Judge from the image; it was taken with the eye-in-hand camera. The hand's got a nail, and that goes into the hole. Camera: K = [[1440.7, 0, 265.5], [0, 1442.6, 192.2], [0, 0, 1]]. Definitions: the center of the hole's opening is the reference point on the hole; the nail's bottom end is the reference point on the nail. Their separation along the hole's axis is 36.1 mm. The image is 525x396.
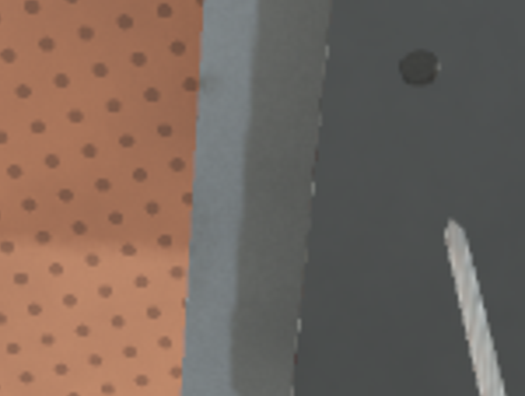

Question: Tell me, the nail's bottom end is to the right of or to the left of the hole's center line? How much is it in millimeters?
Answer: 0 mm

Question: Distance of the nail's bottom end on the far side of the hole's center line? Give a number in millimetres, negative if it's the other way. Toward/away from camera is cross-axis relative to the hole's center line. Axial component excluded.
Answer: 1

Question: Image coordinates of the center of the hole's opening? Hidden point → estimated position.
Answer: [419, 69]

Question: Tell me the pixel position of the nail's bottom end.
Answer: [451, 219]

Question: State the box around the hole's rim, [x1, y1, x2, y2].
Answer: [400, 51, 438, 86]

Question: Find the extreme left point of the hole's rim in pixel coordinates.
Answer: [400, 73]

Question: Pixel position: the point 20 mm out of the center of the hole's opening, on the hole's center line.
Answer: [436, 139]

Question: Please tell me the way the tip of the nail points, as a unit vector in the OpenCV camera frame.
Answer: [0.00, -0.47, 0.88]

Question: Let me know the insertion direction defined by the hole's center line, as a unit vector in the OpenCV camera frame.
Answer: [0.00, -0.47, 0.88]

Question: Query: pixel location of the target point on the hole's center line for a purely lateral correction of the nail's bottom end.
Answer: [453, 209]

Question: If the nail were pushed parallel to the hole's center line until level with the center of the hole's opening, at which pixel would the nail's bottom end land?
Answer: [418, 78]
